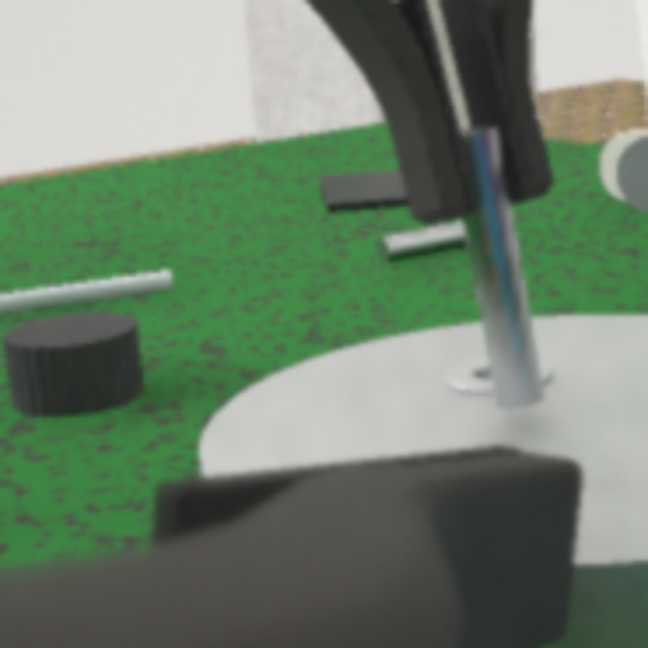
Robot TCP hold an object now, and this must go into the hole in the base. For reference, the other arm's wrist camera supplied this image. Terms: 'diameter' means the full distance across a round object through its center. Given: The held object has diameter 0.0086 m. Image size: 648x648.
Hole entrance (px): (498, 371)
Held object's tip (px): (520, 400)
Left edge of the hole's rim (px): (473, 372)
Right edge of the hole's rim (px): (522, 370)
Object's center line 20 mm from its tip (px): (501, 292)
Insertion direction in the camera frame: [0.06, 0.96, 0.29]
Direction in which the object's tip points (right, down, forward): [0.18, 0.95, 0.27]
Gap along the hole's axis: 1.4 mm
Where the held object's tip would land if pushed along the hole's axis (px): (521, 408)
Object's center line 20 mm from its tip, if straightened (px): (515, 290)

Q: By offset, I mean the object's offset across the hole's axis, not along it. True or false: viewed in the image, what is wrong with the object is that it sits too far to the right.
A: True

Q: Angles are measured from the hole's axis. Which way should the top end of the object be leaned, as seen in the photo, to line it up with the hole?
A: Right

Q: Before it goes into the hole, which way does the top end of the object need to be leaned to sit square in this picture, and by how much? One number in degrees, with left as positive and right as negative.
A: -7°

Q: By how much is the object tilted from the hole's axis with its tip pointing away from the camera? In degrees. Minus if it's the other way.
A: -1

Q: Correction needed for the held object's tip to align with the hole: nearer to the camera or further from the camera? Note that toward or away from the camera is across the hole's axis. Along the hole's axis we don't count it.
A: Further
